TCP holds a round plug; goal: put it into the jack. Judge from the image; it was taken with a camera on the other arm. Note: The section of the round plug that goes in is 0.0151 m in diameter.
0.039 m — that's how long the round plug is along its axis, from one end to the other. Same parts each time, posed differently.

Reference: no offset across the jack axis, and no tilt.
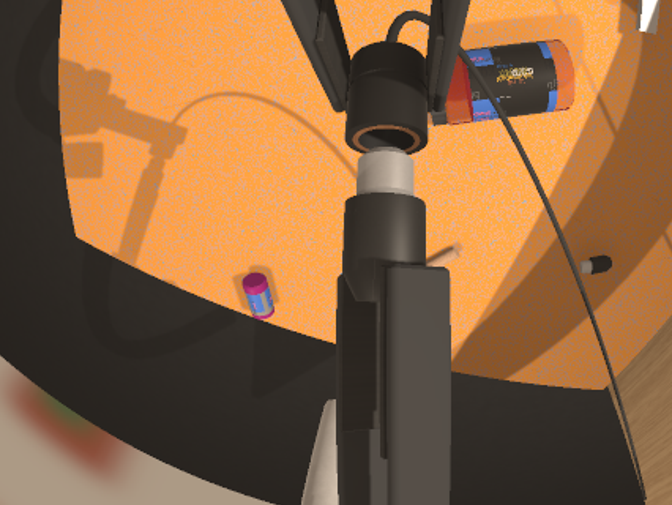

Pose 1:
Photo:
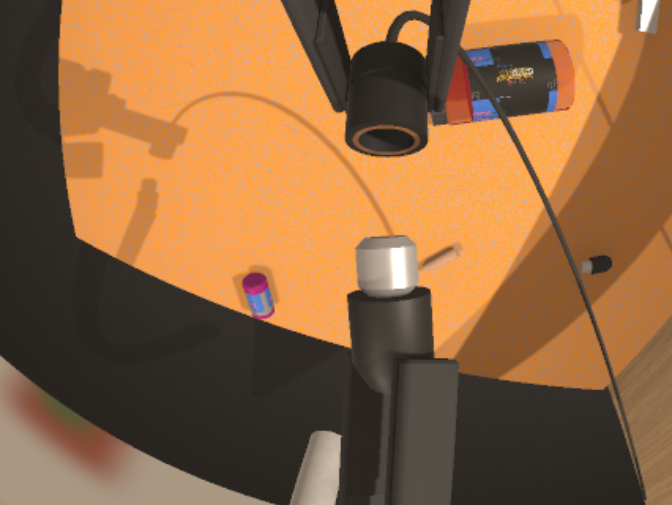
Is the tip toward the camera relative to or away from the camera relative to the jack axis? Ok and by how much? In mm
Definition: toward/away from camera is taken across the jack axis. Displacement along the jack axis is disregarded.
Toward, 2 mm
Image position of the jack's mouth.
[386, 141]

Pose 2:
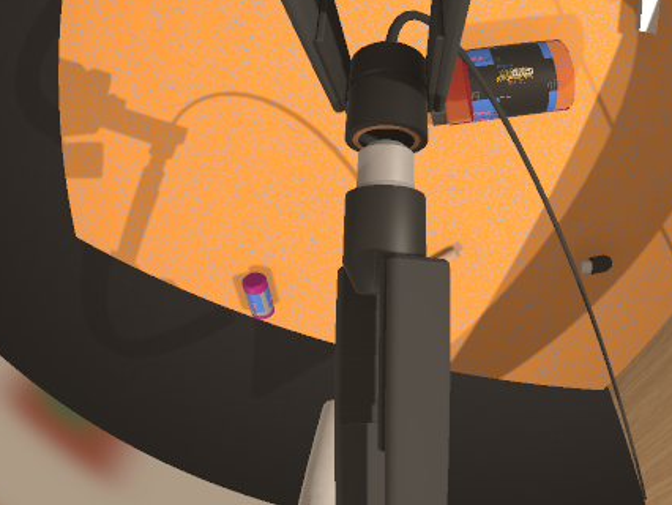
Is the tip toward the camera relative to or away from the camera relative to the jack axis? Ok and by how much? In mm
0 mm
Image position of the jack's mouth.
[386, 141]

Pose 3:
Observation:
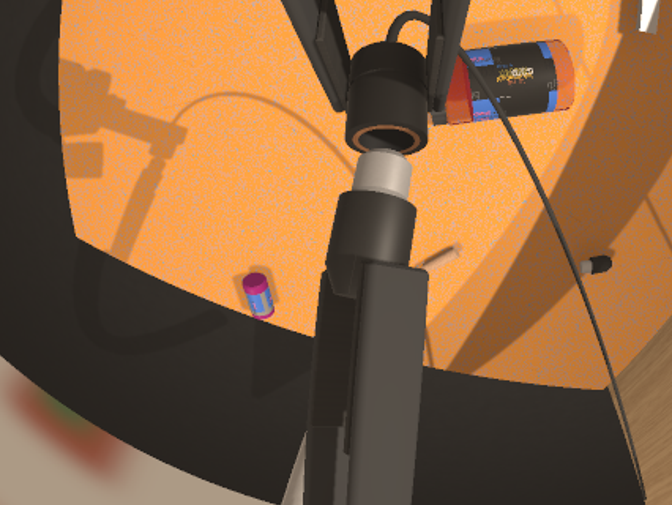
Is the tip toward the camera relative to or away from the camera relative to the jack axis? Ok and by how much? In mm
Away, 2 mm
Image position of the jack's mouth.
[386, 141]
